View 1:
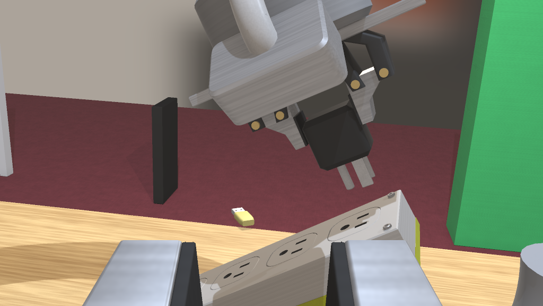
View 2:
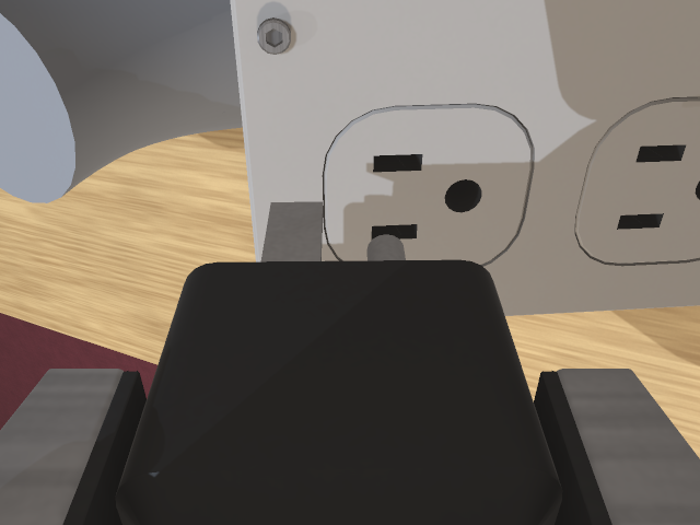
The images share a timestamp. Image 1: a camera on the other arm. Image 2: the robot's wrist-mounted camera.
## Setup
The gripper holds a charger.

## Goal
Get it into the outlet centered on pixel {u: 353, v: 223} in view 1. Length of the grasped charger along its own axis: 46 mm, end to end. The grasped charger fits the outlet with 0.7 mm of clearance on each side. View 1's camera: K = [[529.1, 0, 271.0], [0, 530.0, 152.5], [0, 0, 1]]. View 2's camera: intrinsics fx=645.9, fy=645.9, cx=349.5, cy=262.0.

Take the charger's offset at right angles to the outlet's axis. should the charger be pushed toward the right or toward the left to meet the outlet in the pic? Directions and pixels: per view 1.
toward the left

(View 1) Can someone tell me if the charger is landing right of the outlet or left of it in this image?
It's landing right of it.

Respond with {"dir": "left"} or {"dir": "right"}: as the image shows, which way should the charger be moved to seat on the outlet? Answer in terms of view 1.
{"dir": "left"}

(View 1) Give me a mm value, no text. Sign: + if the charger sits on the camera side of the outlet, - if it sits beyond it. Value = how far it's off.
9.0

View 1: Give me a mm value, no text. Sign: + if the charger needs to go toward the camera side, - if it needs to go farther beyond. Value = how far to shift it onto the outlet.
-9.0

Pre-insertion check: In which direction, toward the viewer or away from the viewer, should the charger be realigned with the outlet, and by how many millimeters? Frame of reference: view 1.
Away from the viewer, 9.0 mm

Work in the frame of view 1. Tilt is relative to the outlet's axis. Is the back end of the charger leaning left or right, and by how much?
Right, 3.9°

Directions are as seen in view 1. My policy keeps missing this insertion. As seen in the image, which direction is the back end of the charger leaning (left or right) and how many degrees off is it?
Right, 3.9 degrees
